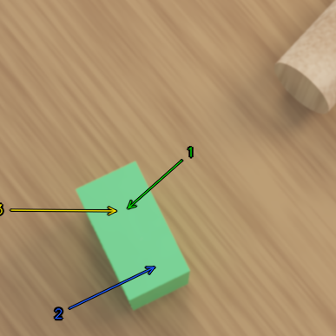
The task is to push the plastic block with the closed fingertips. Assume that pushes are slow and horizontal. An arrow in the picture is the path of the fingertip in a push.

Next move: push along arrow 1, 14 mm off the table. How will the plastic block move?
It slides, and turns counterclockwise by about 30° (seen from above).
